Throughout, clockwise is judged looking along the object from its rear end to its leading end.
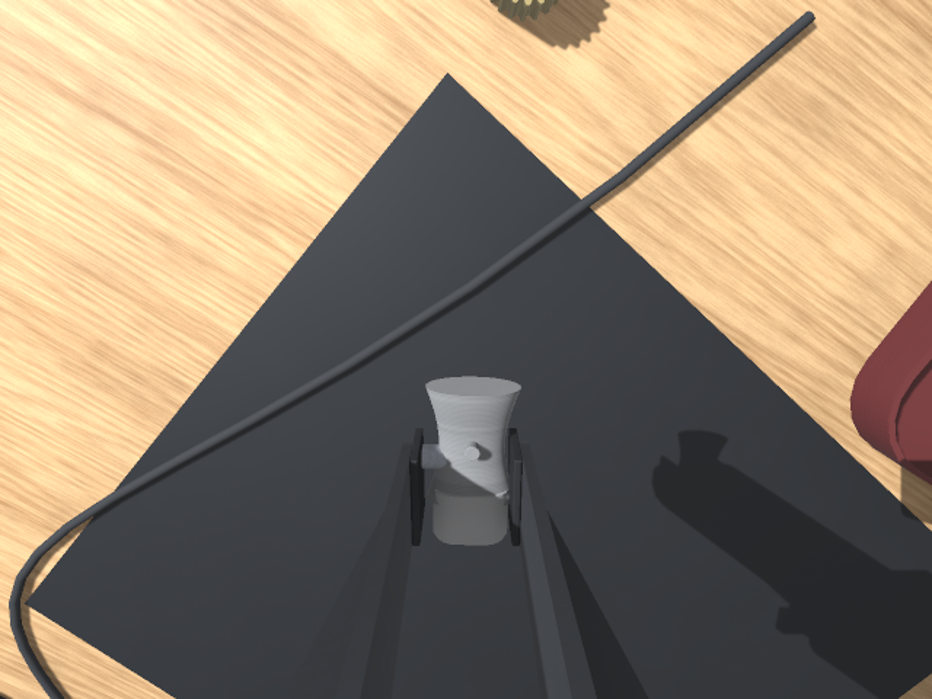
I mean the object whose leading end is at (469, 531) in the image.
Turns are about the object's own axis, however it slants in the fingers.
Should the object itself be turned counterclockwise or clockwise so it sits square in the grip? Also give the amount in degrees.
0 degrees

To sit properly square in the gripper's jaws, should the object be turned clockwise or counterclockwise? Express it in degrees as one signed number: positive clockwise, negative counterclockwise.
0
